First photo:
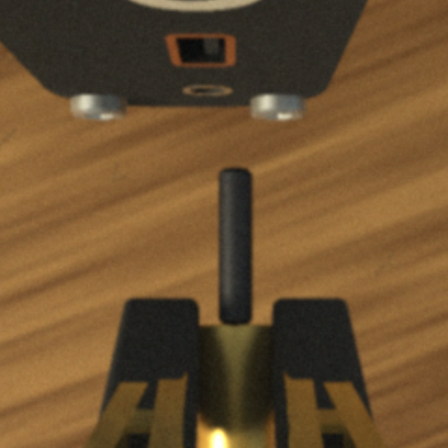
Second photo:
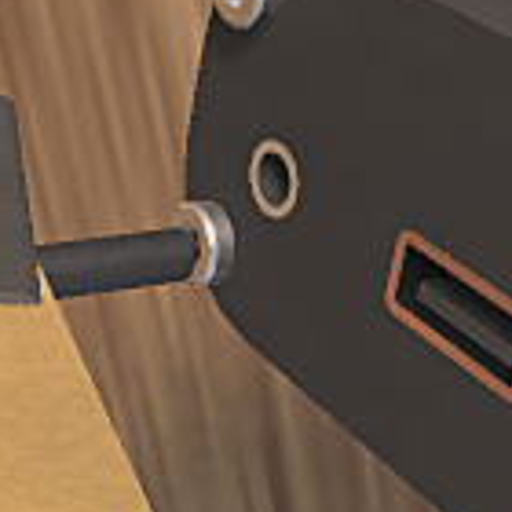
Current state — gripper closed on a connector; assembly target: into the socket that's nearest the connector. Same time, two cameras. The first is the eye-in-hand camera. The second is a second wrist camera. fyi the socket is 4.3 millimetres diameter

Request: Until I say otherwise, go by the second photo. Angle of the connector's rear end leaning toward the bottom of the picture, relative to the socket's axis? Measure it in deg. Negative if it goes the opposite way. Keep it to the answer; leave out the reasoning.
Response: 0
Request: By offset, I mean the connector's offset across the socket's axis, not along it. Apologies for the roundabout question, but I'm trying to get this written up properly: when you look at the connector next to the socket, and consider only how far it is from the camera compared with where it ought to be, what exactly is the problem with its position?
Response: It's too close to the camera
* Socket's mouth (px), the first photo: (207, 90)
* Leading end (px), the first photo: (235, 168)
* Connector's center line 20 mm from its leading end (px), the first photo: (235, 342)
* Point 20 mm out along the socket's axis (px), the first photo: (207, 258)
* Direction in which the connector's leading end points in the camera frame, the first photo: [0.00, -1.00, 0.03]
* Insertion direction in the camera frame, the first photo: [0.00, -1.00, 0.03]
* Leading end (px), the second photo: (186, 253)
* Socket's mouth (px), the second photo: (274, 179)
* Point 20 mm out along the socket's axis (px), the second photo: (45, 205)
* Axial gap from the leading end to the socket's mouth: 9.8 mm
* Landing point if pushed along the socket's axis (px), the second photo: (294, 239)
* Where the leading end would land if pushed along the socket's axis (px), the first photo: (235, 84)
